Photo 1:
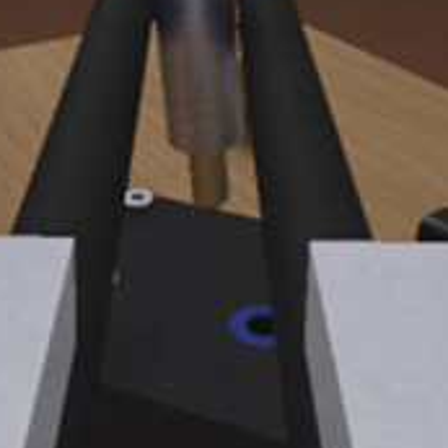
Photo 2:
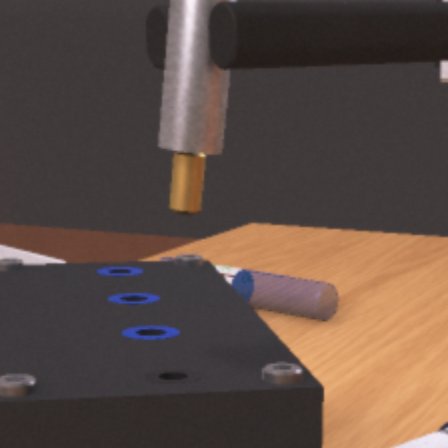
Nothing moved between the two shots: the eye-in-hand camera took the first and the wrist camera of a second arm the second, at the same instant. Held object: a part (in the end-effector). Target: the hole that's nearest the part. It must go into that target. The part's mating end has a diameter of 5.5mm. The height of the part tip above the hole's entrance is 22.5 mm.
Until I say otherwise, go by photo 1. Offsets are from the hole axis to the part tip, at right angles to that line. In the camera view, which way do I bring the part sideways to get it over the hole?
To the right
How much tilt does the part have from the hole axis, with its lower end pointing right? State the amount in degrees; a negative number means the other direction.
+4
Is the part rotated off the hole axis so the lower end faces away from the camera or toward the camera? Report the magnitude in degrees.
4° away
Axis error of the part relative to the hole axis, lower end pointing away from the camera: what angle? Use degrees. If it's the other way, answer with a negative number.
+4
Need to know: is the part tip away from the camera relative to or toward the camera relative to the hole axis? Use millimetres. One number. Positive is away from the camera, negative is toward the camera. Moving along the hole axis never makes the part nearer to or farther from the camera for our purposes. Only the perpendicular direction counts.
-2.7
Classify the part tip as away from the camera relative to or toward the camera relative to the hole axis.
Toward
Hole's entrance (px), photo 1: (264, 325)
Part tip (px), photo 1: (211, 201)
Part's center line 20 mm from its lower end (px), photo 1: (200, 78)
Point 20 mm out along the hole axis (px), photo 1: (265, 208)
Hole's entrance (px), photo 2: (151, 332)
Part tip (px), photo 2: (184, 213)
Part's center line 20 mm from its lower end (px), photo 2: (195, 95)
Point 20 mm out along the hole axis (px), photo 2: (148, 223)
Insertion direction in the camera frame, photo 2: [-0.01, 0.95, 0.32]
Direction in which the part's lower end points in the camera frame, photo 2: [-0.12, 0.94, 0.33]
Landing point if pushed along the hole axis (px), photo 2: (186, 339)
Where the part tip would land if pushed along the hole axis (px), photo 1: (212, 335)
